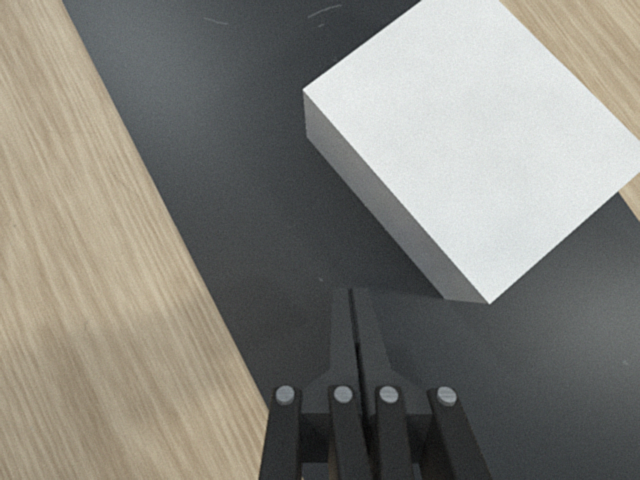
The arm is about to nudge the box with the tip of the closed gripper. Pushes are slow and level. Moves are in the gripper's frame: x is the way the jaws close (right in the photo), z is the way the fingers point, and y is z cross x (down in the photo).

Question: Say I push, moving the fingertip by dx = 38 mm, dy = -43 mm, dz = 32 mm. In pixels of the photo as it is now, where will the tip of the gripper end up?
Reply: (434, 185)

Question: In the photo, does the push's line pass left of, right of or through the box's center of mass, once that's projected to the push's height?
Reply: Through it

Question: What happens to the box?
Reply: It slides along with almost no turn.

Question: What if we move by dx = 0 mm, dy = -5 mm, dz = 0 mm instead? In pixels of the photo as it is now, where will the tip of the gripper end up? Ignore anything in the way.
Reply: (349, 299)

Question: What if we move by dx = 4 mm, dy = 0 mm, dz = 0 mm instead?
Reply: (358, 310)
